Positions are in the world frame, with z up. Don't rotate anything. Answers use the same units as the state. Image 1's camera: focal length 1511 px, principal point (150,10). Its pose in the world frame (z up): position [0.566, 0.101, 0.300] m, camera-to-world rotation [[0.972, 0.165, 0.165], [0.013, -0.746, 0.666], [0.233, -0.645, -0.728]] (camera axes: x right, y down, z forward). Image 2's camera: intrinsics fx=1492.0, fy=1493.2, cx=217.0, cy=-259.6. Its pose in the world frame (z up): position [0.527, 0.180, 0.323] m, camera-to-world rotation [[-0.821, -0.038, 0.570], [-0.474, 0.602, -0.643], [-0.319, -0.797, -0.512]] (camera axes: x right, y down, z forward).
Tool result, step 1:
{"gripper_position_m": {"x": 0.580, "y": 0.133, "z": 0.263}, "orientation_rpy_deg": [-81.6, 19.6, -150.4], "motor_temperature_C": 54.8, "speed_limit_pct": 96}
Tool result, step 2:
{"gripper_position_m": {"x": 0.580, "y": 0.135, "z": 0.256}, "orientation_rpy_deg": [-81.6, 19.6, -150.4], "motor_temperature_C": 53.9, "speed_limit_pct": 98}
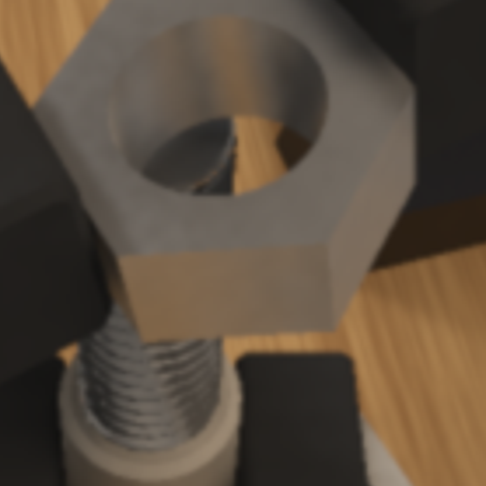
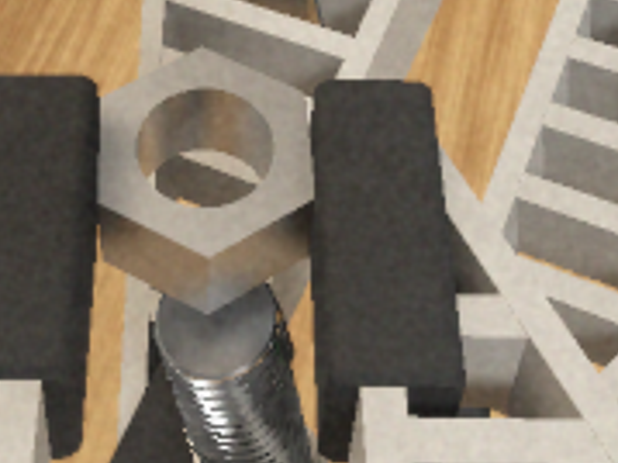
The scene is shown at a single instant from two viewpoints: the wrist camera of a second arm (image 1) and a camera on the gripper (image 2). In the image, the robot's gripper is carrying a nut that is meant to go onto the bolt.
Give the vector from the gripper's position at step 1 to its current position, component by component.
{"x": 0.000, "y": 0.002, "z": -0.007}

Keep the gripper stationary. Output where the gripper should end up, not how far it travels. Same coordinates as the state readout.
{"x": 0.580, "y": 0.135, "z": 0.256}

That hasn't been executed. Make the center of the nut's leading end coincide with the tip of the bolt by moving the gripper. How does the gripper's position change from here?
{"x": -0.003, "y": 0.005, "z": -0.003}
